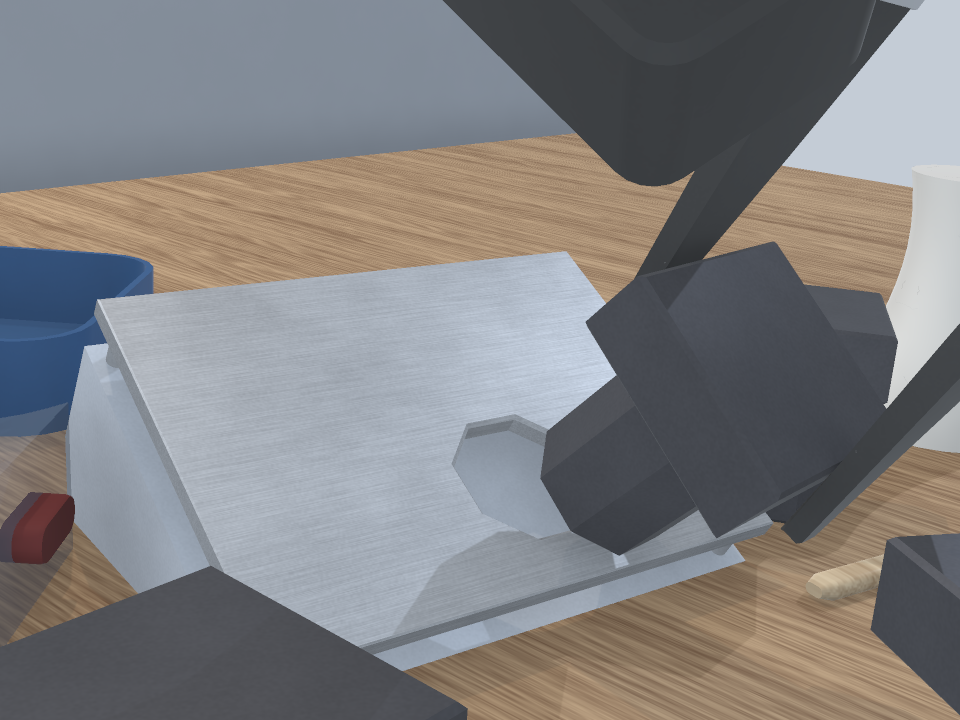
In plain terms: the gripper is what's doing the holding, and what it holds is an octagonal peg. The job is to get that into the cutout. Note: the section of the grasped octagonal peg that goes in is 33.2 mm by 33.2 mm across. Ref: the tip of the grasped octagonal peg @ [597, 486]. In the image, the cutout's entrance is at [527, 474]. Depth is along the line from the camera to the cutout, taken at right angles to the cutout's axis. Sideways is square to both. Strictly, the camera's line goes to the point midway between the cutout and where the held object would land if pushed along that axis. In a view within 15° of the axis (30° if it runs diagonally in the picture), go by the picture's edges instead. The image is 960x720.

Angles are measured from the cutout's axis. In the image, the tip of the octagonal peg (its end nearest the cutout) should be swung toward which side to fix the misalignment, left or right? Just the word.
right
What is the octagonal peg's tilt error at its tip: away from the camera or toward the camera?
The tip is off by 3° away from the camera.
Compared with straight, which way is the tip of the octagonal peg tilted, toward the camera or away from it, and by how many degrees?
Away from the camera, 3°
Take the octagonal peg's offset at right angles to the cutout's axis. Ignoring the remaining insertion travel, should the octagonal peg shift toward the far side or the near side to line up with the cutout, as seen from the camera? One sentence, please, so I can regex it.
It should shift toward the far side.
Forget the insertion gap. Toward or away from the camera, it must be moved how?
Away from the camera
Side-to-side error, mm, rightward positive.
15.8 mm
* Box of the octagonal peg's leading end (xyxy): [542, 426, 650, 549]
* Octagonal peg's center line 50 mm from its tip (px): [742, 382]
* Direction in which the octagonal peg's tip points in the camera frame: [-0.54, 0.50, 0.68]
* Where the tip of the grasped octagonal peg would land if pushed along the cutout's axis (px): [581, 511]
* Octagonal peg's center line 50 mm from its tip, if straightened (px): [695, 338]
